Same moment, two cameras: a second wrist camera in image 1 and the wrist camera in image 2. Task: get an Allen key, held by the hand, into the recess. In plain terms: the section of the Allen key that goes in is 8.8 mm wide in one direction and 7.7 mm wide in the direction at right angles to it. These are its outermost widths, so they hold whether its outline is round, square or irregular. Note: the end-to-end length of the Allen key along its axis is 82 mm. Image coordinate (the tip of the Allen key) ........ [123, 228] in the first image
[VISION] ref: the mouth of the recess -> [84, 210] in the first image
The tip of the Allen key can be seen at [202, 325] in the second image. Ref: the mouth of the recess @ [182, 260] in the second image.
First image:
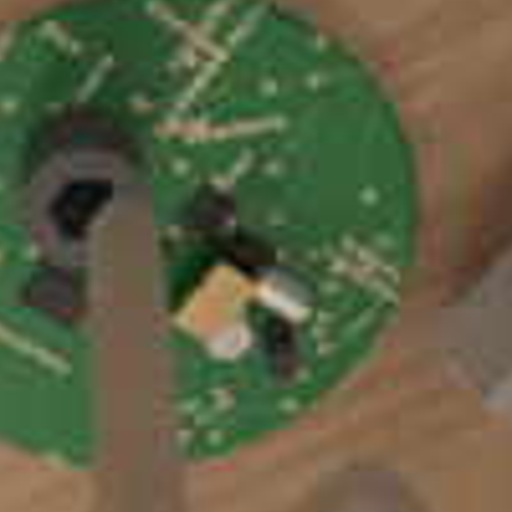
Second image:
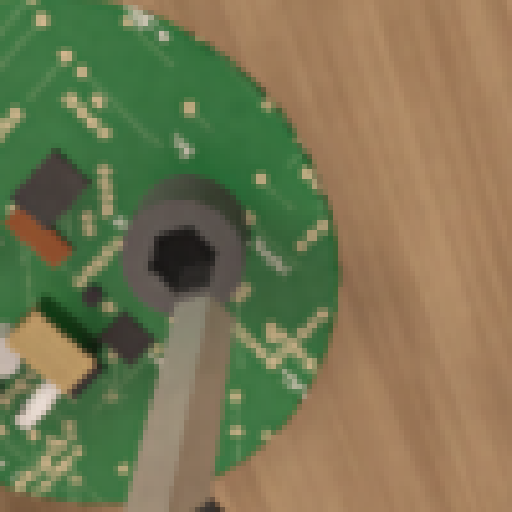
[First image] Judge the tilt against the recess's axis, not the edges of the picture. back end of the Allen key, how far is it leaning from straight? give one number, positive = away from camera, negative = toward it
-2°

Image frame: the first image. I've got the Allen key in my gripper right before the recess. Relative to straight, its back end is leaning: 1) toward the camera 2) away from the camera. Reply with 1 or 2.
1

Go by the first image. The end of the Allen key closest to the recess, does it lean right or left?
It leans right.

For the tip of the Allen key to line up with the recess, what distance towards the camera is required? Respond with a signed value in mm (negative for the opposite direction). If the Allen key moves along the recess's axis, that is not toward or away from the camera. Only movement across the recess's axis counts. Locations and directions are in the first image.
-3.7

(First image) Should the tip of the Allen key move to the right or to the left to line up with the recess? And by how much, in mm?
left, 4.4 mm

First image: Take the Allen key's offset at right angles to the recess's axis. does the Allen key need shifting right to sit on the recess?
no
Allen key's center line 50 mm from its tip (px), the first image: [139, 496]
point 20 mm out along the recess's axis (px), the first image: [92, 299]
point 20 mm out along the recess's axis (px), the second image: [165, 314]
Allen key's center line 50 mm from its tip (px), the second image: [168, 497]
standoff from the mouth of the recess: 11.7 mm
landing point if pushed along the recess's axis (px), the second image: [210, 293]
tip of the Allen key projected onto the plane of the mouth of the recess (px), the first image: [117, 178]
